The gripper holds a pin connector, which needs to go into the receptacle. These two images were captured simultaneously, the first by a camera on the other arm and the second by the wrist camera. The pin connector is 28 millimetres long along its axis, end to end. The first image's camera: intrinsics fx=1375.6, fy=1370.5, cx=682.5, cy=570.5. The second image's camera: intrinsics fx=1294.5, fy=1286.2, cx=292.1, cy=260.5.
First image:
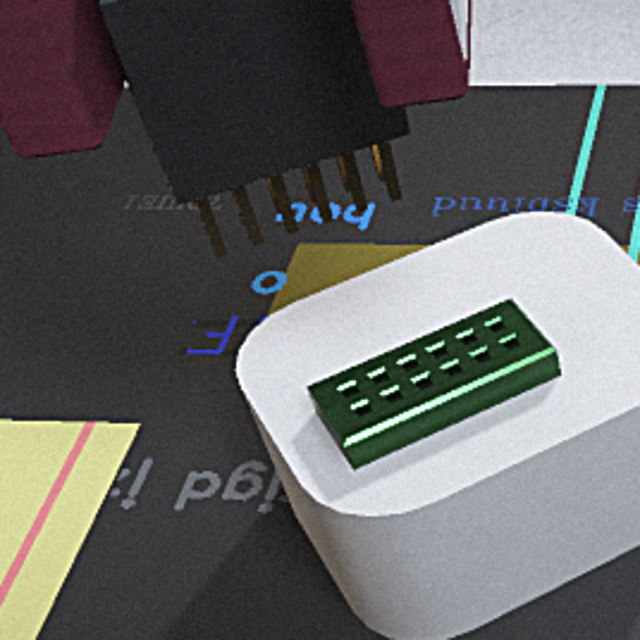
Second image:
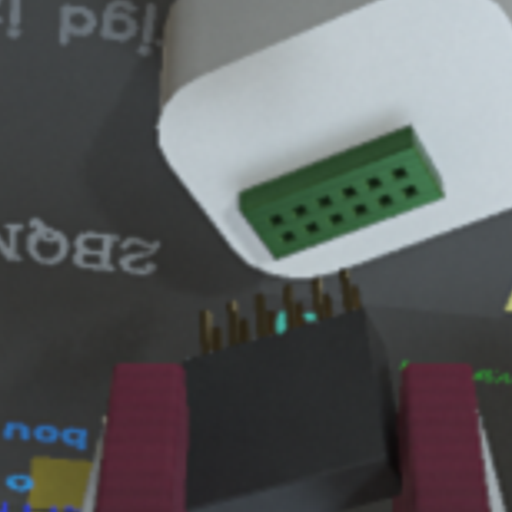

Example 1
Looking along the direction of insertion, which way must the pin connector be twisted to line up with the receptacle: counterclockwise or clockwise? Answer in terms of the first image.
counterclockwise
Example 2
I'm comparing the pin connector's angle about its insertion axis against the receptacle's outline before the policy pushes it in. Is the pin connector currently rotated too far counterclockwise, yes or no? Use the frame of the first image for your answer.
No.
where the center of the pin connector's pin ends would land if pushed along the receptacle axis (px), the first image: [352, 358]
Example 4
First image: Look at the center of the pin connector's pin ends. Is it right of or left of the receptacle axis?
left
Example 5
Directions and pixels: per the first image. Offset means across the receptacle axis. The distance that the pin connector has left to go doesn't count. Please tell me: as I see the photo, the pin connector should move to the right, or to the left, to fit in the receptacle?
To the right
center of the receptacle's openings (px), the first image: [431, 365]
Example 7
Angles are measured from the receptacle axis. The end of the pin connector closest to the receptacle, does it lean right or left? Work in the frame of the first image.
It leans left.
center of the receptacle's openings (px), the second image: [342, 206]
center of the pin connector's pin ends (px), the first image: [304, 214]
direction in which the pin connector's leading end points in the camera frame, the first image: [0.02, 0.59, 0.80]
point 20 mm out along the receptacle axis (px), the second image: [351, 320]
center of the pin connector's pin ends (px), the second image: [279, 300]
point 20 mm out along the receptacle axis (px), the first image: [388, 210]
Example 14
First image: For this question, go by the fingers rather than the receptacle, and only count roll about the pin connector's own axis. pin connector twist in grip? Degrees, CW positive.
-21.1°
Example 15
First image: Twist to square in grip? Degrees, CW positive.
+21.1°
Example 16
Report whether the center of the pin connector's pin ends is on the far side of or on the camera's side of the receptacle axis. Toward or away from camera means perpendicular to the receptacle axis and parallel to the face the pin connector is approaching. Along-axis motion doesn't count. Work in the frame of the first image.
far side
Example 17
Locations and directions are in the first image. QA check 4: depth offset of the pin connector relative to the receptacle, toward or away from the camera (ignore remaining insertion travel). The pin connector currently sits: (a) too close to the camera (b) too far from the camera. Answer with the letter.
b
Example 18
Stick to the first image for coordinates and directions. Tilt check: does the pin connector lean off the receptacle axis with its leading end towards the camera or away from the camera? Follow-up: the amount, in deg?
away, 3.4°
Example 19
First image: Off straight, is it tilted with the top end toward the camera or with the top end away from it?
Top toward
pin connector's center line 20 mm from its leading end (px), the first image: [248, 27]
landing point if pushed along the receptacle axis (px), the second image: [275, 193]
